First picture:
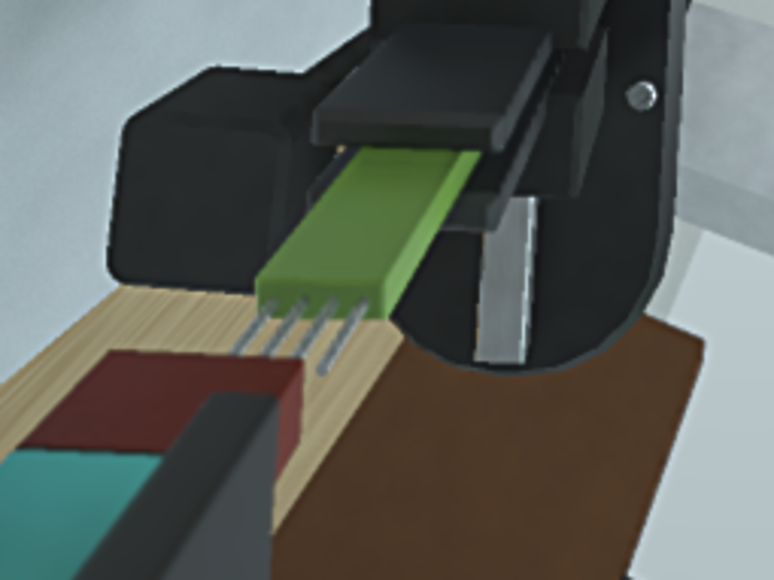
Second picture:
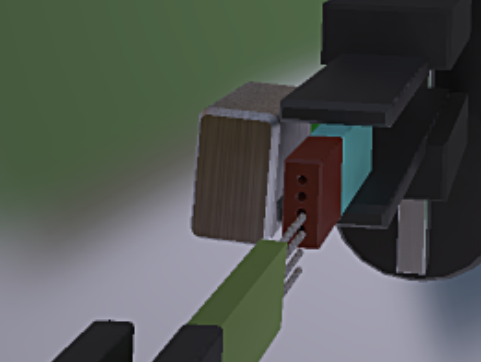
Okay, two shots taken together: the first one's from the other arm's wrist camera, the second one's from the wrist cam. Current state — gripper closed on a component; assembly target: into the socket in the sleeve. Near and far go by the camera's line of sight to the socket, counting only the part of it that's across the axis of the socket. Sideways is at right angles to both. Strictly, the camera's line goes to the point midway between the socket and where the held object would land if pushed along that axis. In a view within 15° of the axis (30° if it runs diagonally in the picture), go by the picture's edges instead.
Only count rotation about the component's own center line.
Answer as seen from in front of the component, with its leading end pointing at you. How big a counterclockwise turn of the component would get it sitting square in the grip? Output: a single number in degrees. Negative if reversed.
-3.0
